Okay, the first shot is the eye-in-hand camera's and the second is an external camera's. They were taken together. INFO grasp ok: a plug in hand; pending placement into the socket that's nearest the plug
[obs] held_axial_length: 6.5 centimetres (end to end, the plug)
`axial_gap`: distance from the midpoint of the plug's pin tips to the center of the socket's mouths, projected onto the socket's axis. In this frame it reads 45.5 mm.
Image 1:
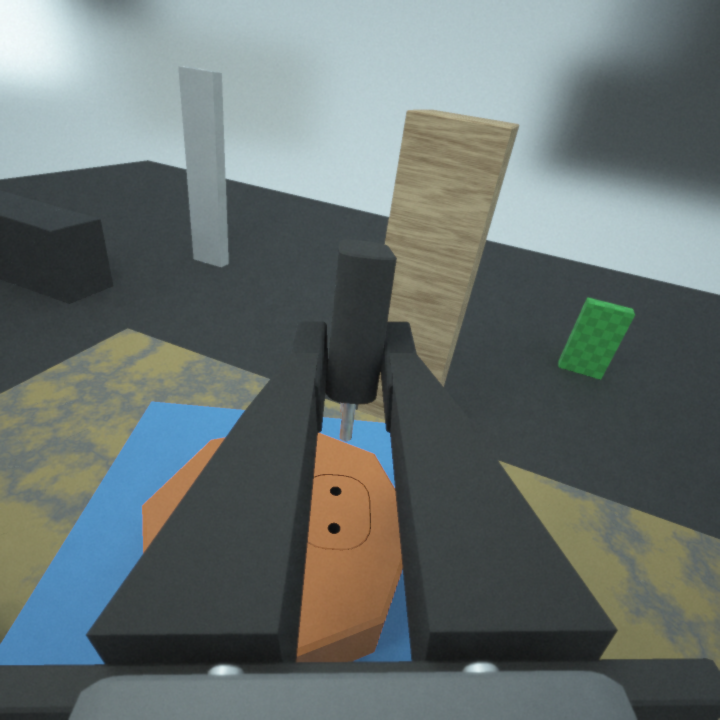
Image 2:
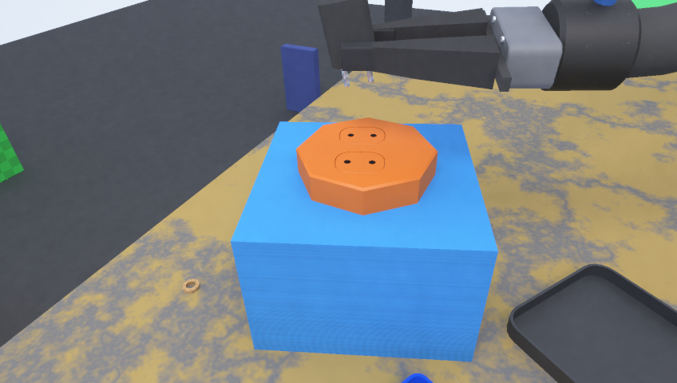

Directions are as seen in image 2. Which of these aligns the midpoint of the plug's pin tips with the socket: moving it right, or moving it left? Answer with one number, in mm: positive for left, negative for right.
-2.3
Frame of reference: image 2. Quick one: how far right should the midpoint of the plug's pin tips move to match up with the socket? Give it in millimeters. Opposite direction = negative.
2.3
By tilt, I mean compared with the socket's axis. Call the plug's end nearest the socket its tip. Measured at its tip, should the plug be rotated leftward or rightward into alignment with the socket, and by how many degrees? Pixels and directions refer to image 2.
Leftward, 11.0°
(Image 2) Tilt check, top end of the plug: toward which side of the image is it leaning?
Left
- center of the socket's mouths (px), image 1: [334, 508]
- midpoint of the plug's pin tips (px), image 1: [345, 424]
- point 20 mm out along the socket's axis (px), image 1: [339, 476]
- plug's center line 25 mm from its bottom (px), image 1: [352, 363]
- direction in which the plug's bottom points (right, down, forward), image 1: [-0.12, 0.92, 0.37]
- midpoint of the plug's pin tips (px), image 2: [359, 84]
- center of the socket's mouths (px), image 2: [362, 135]
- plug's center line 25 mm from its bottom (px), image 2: [353, 53]
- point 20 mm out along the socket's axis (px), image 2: [362, 113]
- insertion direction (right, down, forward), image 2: [0.03, 0.81, 0.58]
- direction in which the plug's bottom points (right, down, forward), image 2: [0.22, 0.80, 0.56]
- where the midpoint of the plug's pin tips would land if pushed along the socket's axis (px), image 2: [359, 135]
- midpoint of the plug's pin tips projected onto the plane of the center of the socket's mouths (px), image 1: [333, 504]
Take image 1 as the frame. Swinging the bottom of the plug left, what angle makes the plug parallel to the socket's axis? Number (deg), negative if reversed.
1.4
